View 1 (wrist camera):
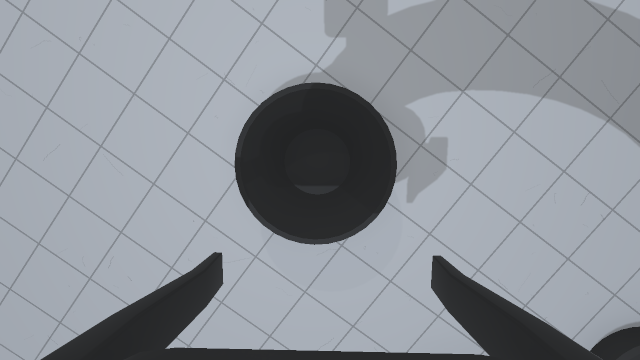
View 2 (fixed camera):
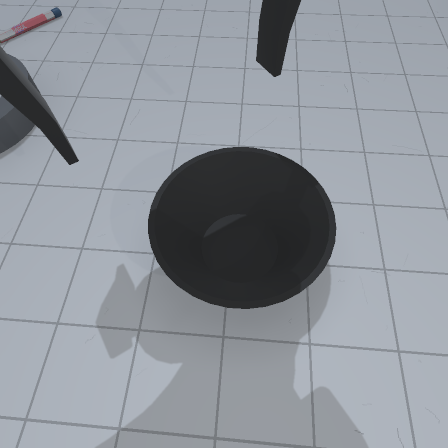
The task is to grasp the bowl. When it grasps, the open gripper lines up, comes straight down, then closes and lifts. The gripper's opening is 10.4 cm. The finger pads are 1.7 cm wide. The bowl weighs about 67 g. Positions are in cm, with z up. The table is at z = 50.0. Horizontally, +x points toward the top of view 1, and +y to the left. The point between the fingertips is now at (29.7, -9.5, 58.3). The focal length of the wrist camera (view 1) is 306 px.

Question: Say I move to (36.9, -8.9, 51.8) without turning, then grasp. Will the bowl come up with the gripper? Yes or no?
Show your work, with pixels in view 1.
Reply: Open fingertips: (242, 128) and (395, 129)
Their height above the table: 1.8 cm
Way in: clear.
The fingers overlap it by 2.3 cm from their tips.
Width at the pads: 9.3 cm
Once gripped, the pads press on it about 10° from head-on.
Weight: about 67 g
Center of mass: (316, 163), 2.4 cm horizontally from the middle of where it's gripped
The pads can hold that.
Answer: Yes

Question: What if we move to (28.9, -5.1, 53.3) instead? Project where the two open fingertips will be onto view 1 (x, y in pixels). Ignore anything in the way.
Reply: (183, 248) and (338, 250)

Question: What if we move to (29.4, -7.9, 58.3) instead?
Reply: (192, 273) and (400, 276)

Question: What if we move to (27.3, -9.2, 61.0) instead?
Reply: (197, 348) and (444, 354)

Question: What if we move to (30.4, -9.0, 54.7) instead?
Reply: (233, 233) and (403, 235)

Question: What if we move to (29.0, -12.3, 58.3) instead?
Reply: (279, 282) and (488, 286)

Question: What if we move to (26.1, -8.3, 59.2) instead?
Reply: (195, 346) and (409, 351)

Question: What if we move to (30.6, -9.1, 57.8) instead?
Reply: (218, 247) and (421, 250)
